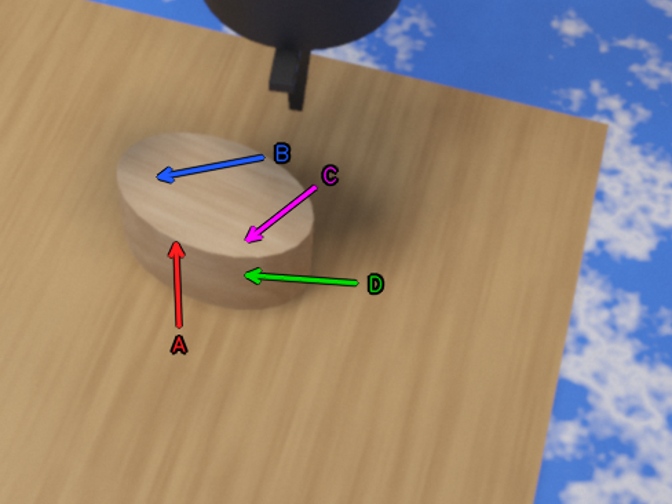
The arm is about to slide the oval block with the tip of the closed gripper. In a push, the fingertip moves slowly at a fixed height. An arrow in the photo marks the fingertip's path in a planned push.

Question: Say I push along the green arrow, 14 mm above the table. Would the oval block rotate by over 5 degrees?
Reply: Yes
